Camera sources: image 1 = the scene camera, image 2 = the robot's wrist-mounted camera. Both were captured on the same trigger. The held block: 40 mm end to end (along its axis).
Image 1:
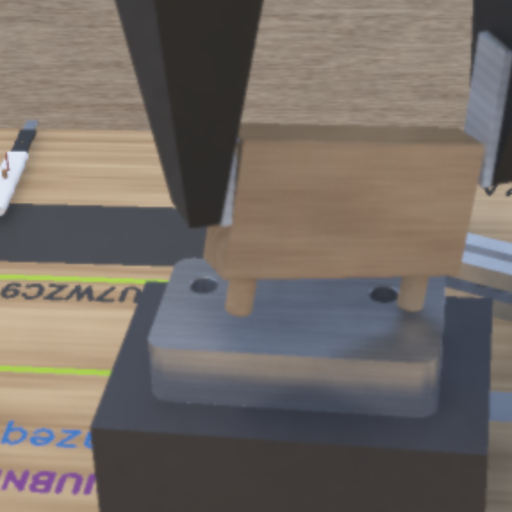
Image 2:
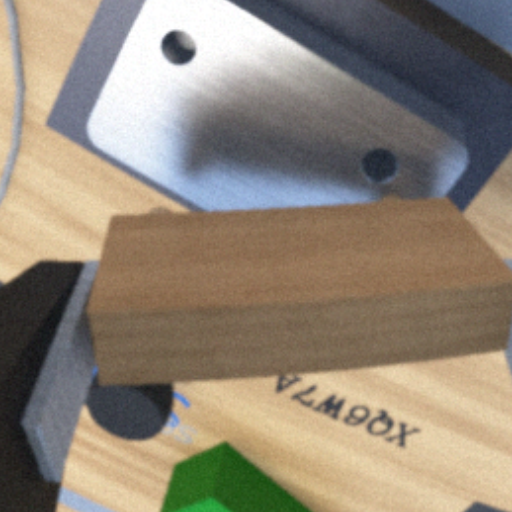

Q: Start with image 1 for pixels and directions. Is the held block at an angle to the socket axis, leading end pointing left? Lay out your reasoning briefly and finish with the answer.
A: Leading end at (325, 309)
30 mm back along its center line: (348, 178)
If it were straight, that would be at (323, 187)
The difference has a component of 26.1 px right
At about 4.86 px/mm, that's 26.1 / 4.86 = 5.4 mm
Its rear end leans asin(5.4 / 30) = 10° that way, so its leading end points left
So: Yes
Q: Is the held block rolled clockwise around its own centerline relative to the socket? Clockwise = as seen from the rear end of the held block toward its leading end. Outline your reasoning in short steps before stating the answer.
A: Across its leading end, its midline runs from (225, 312) to (420, 307)
Matched to the socket, that would run from (219, 289) to (433, 330)
So it's rolled about 30° counterclockwise
So: No
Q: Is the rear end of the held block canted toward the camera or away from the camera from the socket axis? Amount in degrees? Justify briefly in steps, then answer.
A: If it were straight, the held block would be seen about 56° from end-on
It's seen about 68° from end-on
Its rear end leans 68 - 56 = 12° away from the camera, so its leading end points toward the camera
So: Away, 12 degrees
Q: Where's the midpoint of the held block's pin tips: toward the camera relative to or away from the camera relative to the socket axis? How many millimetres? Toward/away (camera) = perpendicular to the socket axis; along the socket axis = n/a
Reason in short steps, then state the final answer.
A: Image 1: leading end at (325, 309), socket at (293, 289)
Image 2: leading end at (277, 214), socket at (280, 107)
Let g be the gap along the axis, d the offset away from image 1's camera, and s the offset to the right in image 1
s ≈ 7.0 mm
In image 1 it looks -4.5 mm out along the axis: 0.84 g + 0.54 d - 0.01 s = -4.5
In image 2 it looks 18.1 mm out along the axis: 0.37 g - 0.93 d + 0.07 s = 18.1
Solving: g = 5.5 mm, d = -16.7 mm
So: Toward, 16.7 mm
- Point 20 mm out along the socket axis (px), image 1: (290, 213)
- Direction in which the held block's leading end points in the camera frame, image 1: [-0.14, 0.94, 0.32]
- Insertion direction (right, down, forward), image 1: [0.05, 0.87, 0.49]
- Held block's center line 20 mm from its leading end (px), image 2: (291, 267)
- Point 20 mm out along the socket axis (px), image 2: (263, 155)
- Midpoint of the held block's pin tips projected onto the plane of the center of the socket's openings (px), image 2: (280, 200)
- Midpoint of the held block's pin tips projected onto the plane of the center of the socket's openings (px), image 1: (326, 331)
